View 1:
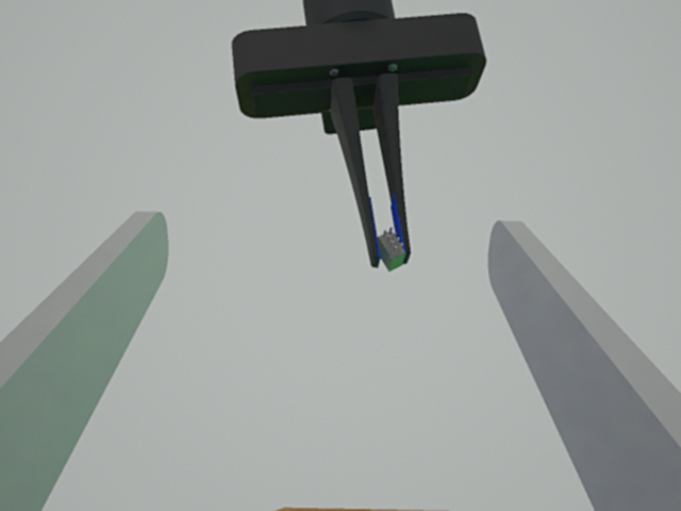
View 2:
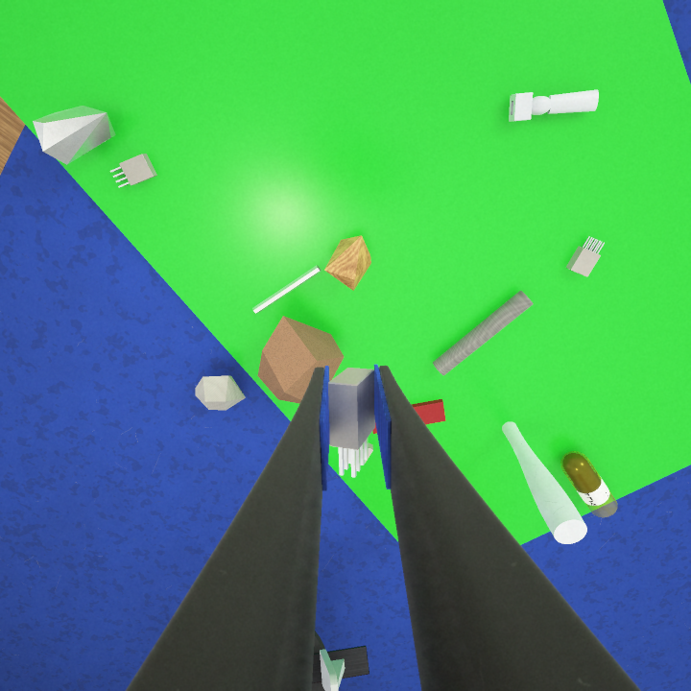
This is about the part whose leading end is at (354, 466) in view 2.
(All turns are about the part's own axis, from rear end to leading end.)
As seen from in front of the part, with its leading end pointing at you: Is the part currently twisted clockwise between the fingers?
no
